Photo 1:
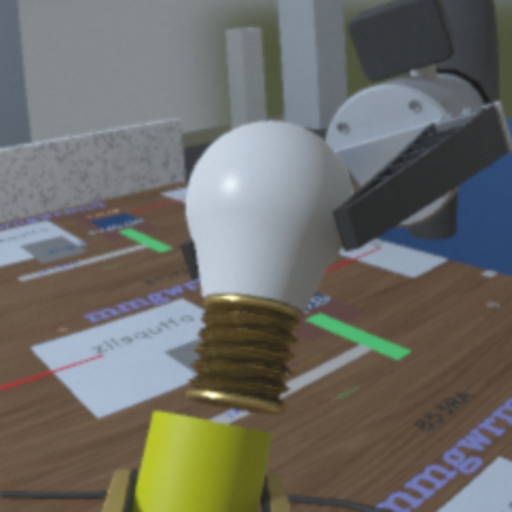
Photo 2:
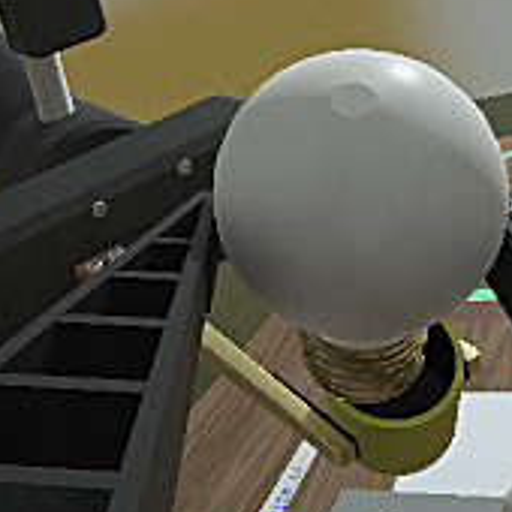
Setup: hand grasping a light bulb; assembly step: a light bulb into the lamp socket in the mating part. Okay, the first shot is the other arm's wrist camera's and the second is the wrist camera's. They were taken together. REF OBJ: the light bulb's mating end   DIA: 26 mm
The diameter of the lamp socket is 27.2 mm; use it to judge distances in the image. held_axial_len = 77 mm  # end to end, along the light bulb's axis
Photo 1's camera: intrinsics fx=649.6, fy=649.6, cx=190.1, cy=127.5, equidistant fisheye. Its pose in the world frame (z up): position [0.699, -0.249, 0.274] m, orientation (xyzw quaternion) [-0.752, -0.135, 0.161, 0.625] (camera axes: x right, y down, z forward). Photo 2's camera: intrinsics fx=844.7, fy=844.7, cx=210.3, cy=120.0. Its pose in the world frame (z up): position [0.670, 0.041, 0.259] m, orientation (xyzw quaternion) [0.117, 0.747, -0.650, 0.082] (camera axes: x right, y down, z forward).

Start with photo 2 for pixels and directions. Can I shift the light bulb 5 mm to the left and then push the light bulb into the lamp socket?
No. That move goes the wrong way. Shift the light bulb 5 mm to the right. Then guide it straight in.
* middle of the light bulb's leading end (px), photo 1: (234, 406)
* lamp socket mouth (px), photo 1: (213, 423)
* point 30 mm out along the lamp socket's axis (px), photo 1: (236, 310)
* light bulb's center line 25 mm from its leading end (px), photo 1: (252, 311)
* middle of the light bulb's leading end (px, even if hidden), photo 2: (362, 346)
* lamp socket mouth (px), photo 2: (389, 356)
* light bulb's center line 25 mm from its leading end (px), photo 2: (360, 286)
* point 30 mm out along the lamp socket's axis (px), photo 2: (388, 285)
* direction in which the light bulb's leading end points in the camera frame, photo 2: [0.15, 0.64, 0.75]
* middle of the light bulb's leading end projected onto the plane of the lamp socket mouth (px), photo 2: (363, 356)
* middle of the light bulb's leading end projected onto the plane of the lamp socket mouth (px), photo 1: (230, 426)
